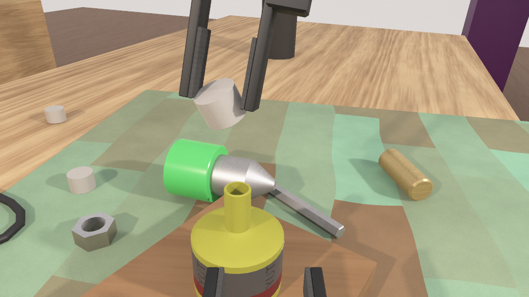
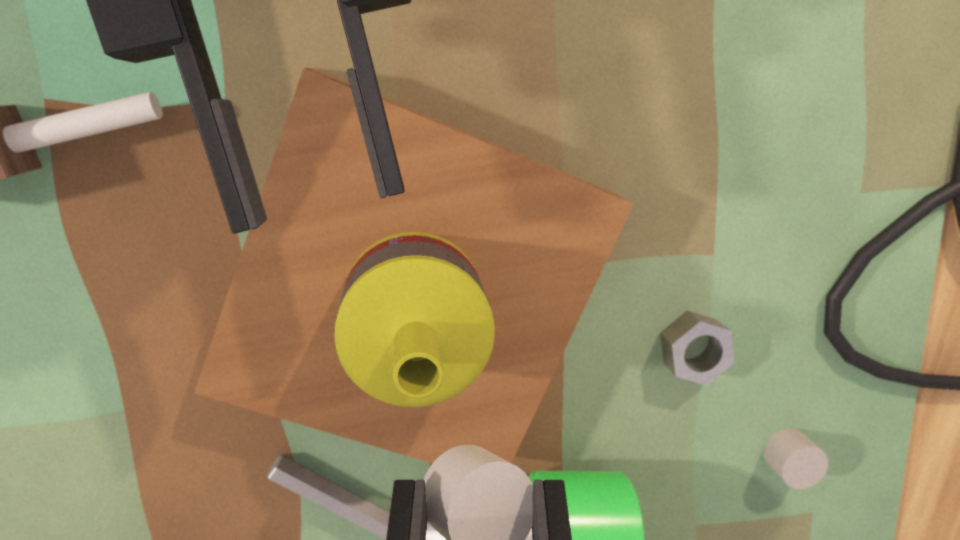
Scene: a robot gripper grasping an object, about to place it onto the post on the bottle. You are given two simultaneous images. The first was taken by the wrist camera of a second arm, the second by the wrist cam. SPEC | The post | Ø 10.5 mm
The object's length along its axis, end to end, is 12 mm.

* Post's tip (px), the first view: [237, 188]
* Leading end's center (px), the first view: [227, 116]
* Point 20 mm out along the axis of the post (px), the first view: [237, 142]
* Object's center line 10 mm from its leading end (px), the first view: [216, 95]
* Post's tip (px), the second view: [418, 375]
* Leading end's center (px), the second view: [462, 490]
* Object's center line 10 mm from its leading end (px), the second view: [487, 507]
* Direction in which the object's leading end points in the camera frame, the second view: [-0.44, 0.01, 0.90]
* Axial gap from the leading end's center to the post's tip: 0.025 m
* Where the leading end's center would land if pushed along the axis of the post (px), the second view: [452, 420]
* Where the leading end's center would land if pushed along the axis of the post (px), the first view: [228, 172]
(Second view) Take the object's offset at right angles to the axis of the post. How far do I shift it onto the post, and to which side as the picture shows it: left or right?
6 mm to the left
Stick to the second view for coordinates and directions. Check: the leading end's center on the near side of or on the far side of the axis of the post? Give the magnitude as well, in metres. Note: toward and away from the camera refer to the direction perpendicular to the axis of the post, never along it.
0.011 m to the far side
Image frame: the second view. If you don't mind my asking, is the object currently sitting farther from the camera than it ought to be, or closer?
farther
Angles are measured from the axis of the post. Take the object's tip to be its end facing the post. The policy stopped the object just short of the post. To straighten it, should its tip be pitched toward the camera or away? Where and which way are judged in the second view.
Its tip should be pitched toward the camera.
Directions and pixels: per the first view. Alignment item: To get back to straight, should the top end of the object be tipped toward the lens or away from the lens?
The top end should be tipped 10° away from the lens.
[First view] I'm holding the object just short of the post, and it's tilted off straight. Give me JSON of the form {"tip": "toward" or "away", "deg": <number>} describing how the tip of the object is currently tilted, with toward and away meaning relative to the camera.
{"tip": "away", "deg": 10}
